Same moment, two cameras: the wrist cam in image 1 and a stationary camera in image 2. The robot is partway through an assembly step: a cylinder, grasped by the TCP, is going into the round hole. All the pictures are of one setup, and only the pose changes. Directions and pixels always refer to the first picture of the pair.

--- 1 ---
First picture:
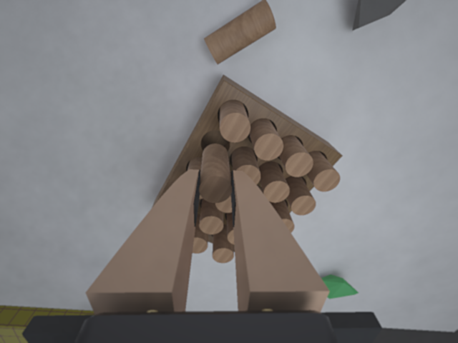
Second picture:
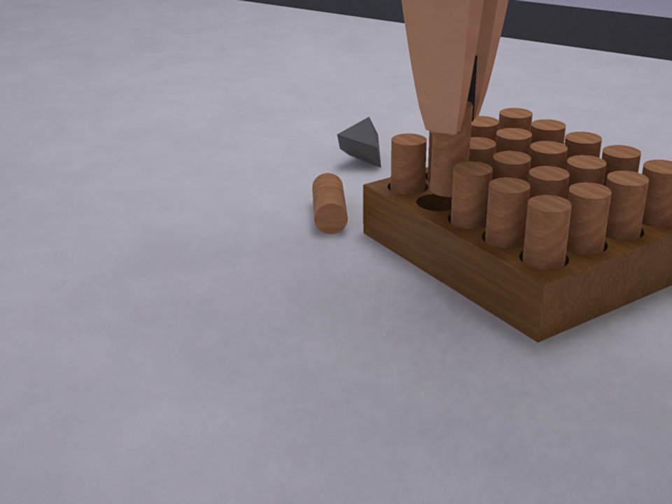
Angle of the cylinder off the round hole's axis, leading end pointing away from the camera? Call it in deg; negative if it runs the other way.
-0.3

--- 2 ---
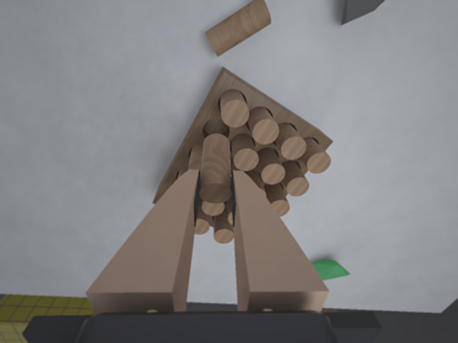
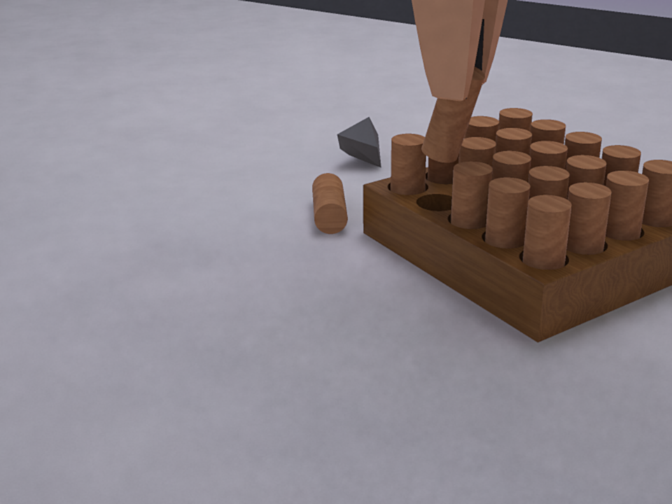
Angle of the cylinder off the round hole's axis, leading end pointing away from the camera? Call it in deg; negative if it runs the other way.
-15.7

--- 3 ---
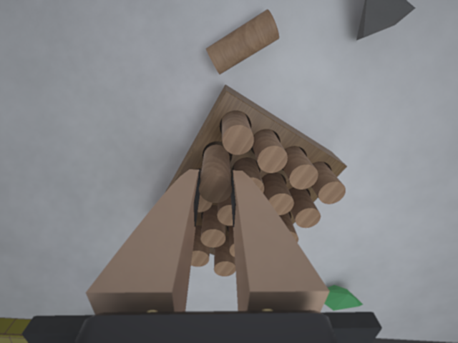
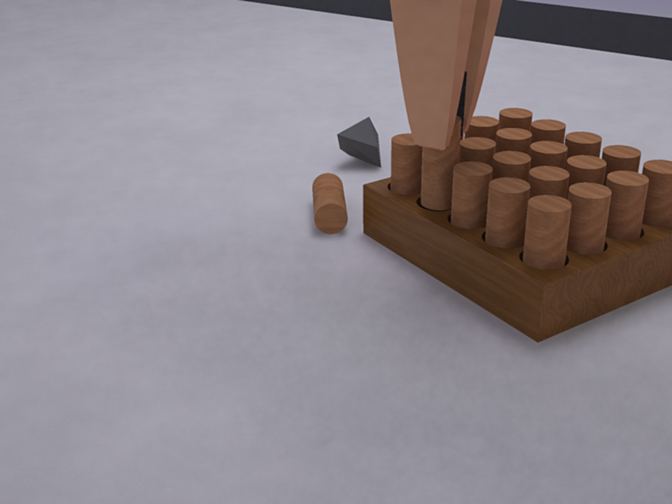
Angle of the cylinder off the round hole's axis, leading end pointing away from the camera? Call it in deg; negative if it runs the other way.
0.2

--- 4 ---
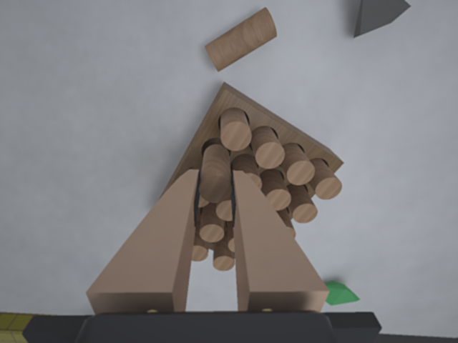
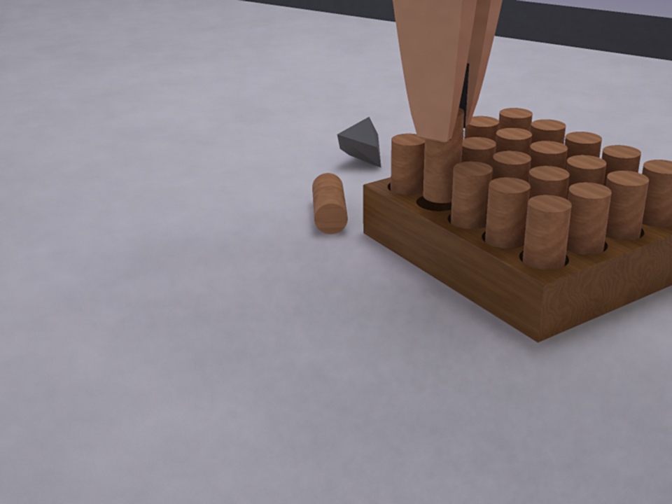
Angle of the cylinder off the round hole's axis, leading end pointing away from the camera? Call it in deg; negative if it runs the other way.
0.0

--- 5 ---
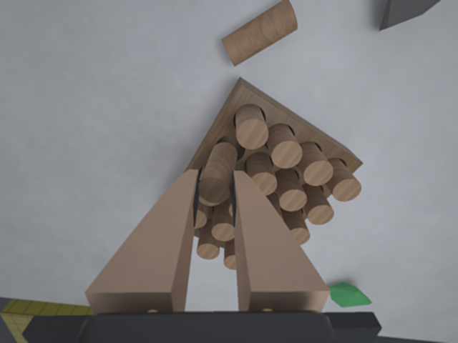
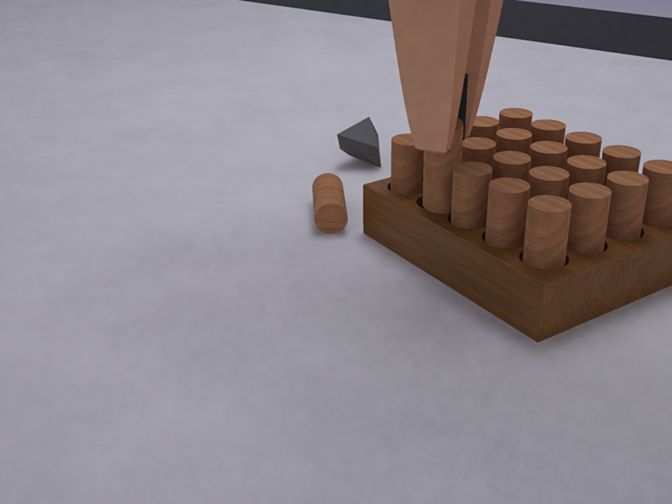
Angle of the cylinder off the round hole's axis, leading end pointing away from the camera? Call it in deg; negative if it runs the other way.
-2.2
